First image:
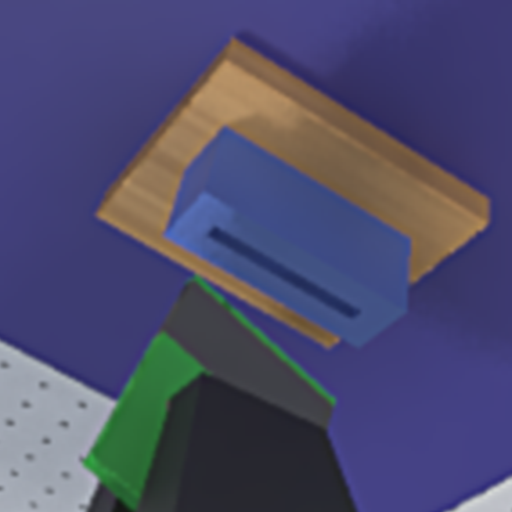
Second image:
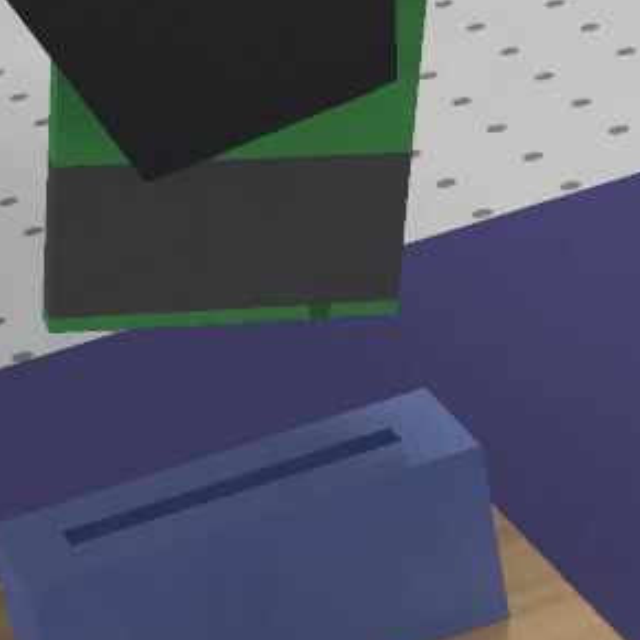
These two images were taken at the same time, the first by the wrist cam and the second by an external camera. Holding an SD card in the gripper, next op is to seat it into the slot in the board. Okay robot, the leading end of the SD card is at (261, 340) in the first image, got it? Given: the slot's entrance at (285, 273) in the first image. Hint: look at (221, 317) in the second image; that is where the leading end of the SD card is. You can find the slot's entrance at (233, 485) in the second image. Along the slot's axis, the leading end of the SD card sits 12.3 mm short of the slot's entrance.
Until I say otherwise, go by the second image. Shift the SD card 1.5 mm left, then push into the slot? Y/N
No. Tilt the SD card's back end 13.7° left and 4.5° away from the camera, pivoting on its leading end. Twist it 4.8° counterclockwise, as seen from its back end. Then make that move, and push it straight in.
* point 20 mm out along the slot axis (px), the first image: (262, 397)
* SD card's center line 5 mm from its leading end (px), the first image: (250, 365)
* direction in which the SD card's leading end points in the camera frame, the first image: [0.29, -0.40, 0.87]
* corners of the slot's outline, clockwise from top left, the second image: (61, 532), (389, 427), (402, 440), (71, 545)
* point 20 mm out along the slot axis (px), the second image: (177, 219)
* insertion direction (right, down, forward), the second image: [0.16, 0.83, 0.53]
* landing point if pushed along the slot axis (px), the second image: (254, 479)
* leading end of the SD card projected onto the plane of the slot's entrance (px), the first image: (275, 268)
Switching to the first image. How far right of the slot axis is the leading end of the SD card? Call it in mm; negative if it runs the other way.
-1.4
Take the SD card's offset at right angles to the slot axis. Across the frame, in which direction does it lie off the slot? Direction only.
left
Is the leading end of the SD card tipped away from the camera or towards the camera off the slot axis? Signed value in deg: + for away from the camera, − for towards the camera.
12.3
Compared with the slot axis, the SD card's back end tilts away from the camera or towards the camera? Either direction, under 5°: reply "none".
towards
